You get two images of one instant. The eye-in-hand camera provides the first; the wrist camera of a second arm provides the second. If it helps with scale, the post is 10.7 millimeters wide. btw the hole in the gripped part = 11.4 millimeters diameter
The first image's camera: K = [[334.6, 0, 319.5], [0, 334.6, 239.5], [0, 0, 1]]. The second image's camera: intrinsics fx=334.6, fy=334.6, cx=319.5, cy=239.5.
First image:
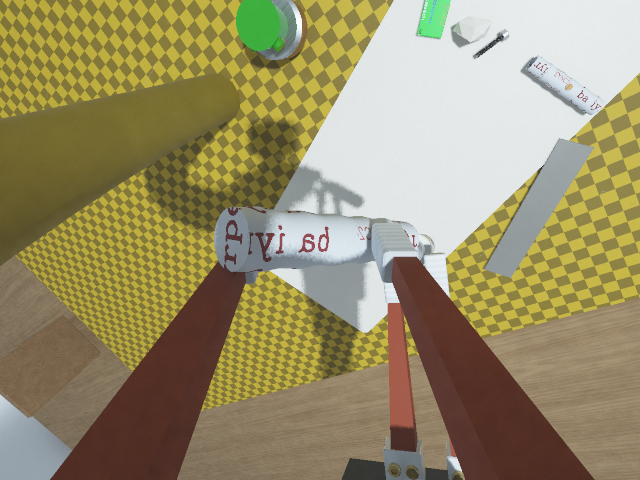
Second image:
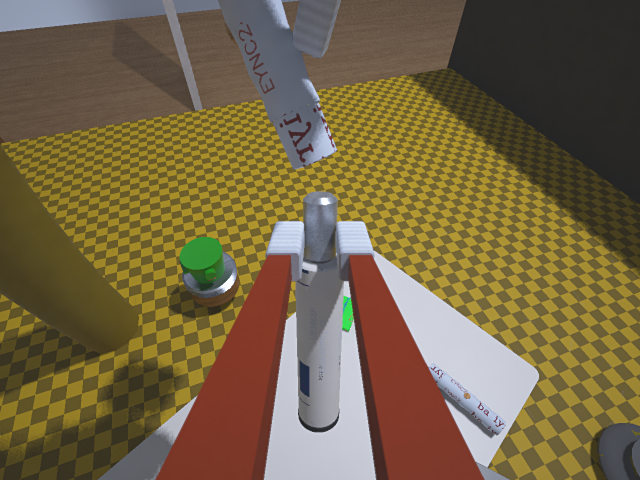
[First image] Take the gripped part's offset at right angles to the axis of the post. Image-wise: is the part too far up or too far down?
Too far up
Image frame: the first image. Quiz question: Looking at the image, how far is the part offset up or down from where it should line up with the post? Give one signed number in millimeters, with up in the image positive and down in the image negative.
+5.1 mm
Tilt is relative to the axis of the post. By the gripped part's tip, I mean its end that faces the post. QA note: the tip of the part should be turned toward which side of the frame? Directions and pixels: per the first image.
Left
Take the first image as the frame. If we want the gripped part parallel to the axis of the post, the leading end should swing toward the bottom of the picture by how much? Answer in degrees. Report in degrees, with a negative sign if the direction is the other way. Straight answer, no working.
0
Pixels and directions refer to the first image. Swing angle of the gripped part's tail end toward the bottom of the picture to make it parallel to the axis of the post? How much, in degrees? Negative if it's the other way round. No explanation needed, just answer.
0
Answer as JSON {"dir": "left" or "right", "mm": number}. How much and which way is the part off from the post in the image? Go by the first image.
{"dir": "left", "mm": 2.2}
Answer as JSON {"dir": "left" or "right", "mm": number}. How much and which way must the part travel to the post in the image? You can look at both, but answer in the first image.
{"dir": "right", "mm": 2.2}
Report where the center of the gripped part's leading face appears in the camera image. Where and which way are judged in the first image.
(401, 239)
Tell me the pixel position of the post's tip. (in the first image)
(409, 251)
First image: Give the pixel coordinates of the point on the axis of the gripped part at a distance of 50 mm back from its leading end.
(314, 239)
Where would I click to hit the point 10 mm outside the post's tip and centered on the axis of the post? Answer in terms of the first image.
(407, 252)
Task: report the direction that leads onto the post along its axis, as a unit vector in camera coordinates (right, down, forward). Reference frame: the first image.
[0.34, -0.01, 0.94]
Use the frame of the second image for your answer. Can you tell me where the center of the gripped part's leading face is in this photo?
(315, 159)
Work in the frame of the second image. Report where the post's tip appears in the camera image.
(320, 194)
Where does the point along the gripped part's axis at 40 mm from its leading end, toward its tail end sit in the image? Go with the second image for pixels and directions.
(257, 21)
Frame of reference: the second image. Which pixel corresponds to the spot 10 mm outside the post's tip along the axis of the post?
(320, 161)
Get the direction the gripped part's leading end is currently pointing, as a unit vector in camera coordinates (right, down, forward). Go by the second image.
[0.39, 0.87, 0.32]
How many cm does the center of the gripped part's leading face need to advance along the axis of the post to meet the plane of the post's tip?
0.96 cm
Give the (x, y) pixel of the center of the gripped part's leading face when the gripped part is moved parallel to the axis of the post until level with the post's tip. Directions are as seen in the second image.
(315, 190)
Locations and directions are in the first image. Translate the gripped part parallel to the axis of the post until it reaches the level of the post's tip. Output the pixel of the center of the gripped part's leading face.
(404, 239)
